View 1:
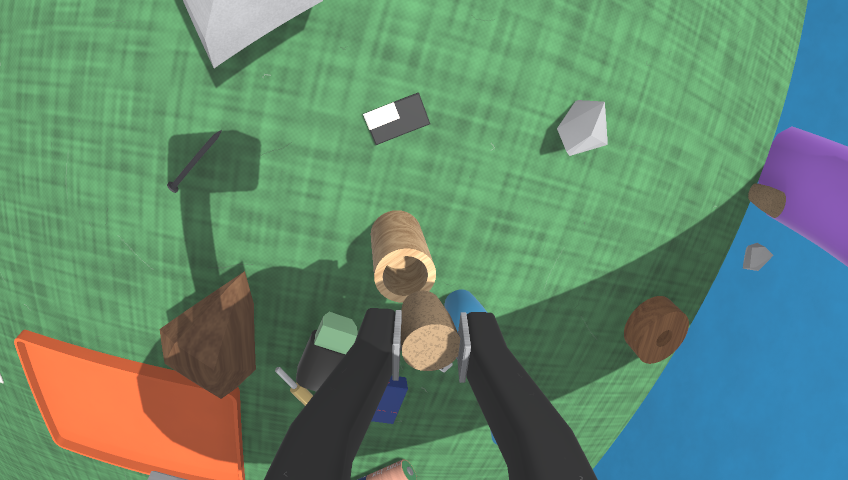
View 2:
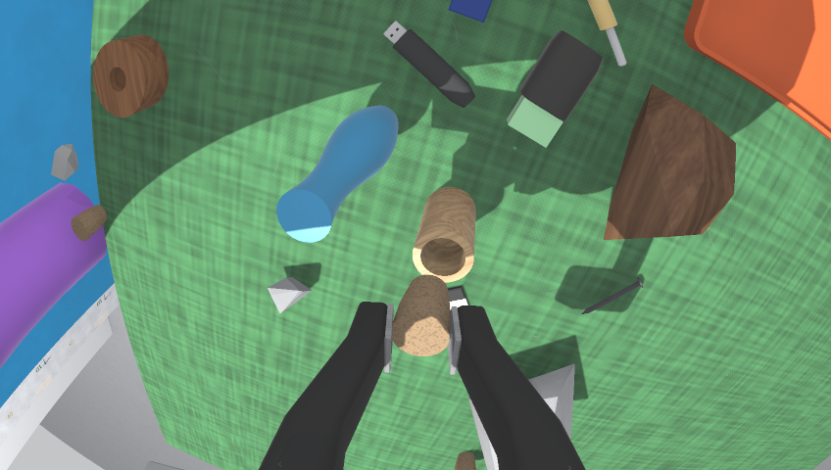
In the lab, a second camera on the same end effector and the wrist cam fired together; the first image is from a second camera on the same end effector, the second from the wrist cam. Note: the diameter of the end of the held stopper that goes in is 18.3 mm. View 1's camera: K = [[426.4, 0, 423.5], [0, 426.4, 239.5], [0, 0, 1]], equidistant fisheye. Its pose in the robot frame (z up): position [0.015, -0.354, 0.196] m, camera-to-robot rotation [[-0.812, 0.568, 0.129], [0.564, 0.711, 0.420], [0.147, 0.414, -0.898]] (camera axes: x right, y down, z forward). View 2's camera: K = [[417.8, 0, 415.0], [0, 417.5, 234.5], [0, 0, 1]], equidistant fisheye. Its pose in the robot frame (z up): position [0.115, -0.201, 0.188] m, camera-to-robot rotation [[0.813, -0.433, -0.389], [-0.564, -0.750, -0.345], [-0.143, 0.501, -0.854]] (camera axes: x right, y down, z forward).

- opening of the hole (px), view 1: [405, 276]
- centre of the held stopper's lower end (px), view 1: [421, 307]
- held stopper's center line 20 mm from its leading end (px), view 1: [429, 340]
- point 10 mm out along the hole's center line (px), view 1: [408, 289]
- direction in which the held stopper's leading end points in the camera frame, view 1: [-0.15, -0.41, 0.90]
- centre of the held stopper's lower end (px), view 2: [428, 290]
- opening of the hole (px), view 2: [442, 257]
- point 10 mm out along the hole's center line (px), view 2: [440, 271]
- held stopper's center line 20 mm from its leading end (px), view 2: [421, 326]
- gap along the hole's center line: 23.0 mm
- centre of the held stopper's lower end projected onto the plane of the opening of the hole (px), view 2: [435, 256]
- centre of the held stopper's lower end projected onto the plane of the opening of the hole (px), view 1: [413, 276]
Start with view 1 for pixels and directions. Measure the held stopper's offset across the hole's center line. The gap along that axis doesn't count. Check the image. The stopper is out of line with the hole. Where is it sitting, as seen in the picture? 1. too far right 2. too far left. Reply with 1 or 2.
1
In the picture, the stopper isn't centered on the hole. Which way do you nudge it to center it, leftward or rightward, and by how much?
Leftward, 3.2 mm
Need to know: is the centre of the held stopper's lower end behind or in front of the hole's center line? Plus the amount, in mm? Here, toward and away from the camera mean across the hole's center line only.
behind, 0.9 mm
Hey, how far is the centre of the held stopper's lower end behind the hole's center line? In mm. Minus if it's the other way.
+0.9
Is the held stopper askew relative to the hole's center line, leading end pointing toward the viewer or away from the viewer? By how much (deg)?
0 degrees
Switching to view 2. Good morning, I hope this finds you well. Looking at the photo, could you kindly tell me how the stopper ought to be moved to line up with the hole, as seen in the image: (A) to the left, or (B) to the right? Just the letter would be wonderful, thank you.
B
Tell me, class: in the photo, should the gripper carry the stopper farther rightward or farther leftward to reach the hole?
It should carry it farther rightward.
